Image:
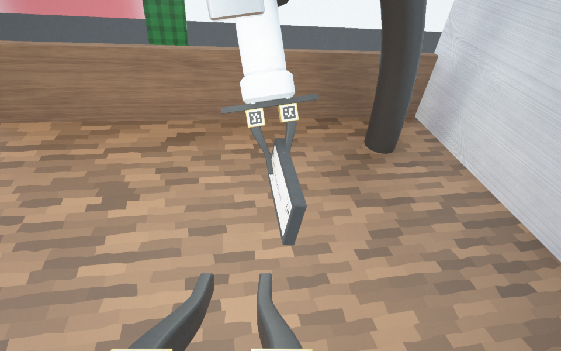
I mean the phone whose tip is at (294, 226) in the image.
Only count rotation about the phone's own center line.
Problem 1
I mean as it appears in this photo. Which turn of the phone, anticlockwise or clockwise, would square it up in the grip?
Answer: anticlockwise
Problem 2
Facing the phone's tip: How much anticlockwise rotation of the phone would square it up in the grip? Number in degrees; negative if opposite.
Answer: +17
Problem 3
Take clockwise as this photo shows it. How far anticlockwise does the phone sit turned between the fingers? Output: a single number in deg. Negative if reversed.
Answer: -17
